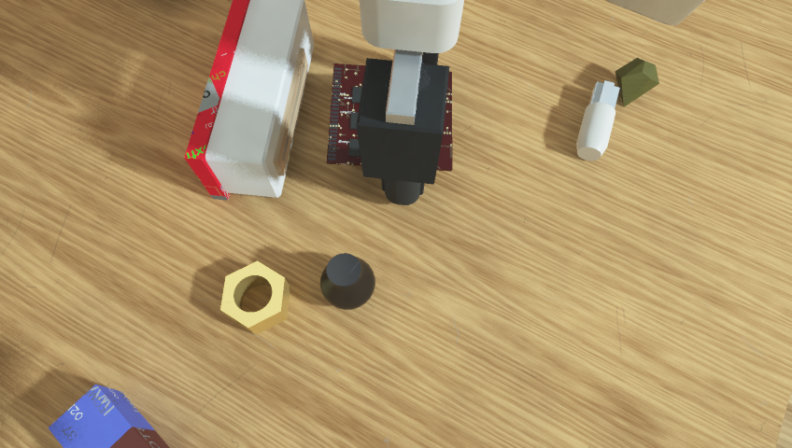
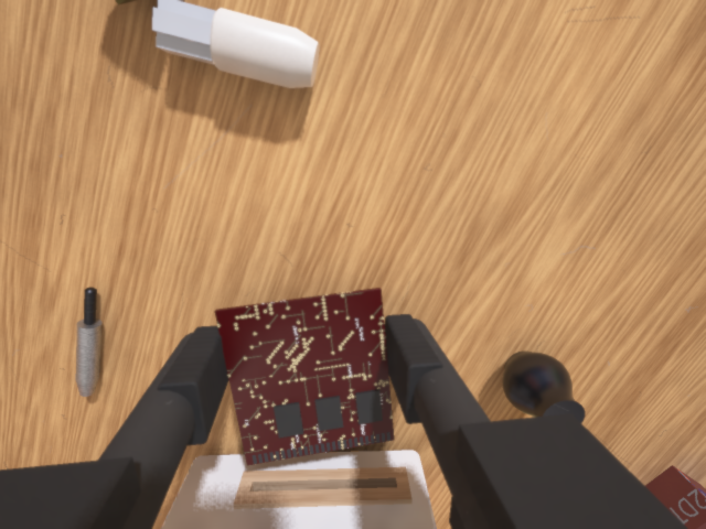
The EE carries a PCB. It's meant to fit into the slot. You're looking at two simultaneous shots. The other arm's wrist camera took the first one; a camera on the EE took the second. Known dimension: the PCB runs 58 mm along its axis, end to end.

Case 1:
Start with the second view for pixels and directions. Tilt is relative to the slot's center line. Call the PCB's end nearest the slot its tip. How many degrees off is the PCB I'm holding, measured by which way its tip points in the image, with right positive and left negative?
5°

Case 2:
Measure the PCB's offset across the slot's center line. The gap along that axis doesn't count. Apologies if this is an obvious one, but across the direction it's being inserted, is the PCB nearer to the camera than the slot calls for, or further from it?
nearer

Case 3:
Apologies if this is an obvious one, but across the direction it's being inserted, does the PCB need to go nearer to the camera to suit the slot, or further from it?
further

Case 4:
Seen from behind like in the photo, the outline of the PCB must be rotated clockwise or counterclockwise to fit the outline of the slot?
clockwise

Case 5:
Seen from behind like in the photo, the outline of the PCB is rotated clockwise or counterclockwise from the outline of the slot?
counterclockwise

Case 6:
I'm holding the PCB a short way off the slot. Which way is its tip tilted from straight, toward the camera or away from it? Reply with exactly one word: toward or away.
toward

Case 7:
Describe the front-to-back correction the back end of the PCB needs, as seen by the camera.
Leaning toward the camera

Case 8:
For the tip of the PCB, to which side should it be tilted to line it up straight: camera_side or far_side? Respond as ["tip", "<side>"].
["tip", "far_side"]
